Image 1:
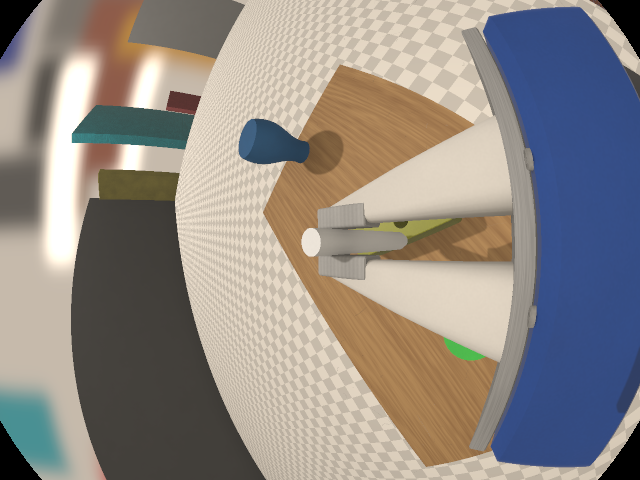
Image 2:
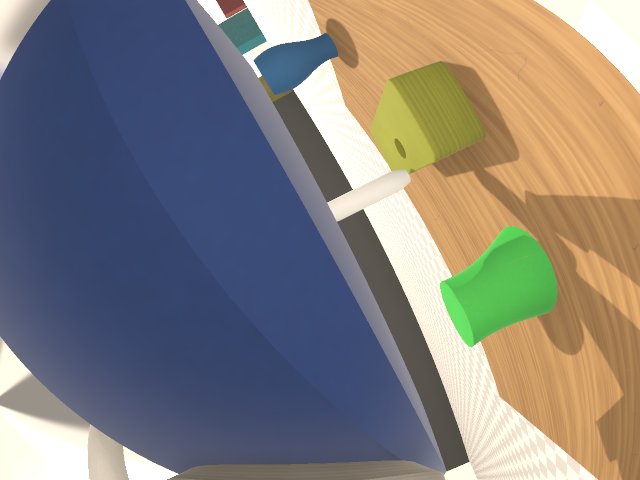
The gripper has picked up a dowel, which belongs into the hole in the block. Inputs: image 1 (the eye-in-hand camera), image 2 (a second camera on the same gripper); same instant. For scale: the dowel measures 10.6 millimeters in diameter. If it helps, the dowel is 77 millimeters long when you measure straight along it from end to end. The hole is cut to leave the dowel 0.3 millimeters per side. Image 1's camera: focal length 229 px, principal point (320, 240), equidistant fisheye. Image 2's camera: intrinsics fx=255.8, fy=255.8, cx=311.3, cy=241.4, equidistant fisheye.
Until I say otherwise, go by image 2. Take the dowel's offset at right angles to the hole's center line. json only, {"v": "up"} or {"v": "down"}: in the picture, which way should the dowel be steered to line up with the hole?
{"v": "up"}

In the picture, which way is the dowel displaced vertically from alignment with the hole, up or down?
Down

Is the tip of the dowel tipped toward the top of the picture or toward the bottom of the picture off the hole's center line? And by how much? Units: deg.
Down, 0.5 degrees

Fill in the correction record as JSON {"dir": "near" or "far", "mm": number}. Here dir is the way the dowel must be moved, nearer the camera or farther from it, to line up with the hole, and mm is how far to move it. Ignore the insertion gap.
{"dir": "near", "mm": 1.7}

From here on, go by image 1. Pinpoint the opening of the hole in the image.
(400, 219)

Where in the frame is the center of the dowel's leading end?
(402, 240)

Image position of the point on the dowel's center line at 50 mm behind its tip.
(355, 241)

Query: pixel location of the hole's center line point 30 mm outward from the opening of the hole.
(375, 216)

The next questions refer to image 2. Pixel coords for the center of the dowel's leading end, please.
(407, 175)

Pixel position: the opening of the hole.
(400, 148)

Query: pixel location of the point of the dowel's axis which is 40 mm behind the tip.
(336, 210)

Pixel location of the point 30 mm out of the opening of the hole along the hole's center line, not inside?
(346, 174)

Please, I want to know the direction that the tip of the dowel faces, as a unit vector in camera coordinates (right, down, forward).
[0.89, -0.44, -0.15]

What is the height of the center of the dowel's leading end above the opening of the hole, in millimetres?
2.7 mm

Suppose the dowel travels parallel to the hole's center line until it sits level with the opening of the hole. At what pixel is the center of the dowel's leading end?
(411, 173)

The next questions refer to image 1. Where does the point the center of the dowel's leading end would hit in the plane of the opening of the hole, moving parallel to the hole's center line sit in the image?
(404, 240)

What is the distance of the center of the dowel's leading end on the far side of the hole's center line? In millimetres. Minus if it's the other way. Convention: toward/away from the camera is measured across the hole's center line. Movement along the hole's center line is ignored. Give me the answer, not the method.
-3.3

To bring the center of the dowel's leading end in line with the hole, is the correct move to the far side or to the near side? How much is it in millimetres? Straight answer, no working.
Far side, 3.3 mm
